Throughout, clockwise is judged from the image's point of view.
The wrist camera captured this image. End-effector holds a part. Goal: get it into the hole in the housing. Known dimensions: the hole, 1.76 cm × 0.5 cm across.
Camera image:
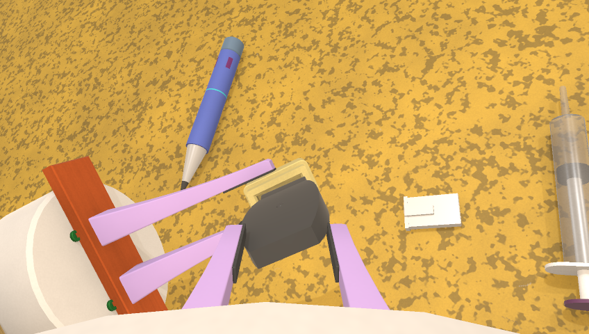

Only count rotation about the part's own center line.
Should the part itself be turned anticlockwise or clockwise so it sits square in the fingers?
clockwise
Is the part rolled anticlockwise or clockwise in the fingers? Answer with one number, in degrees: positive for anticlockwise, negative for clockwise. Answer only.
+24
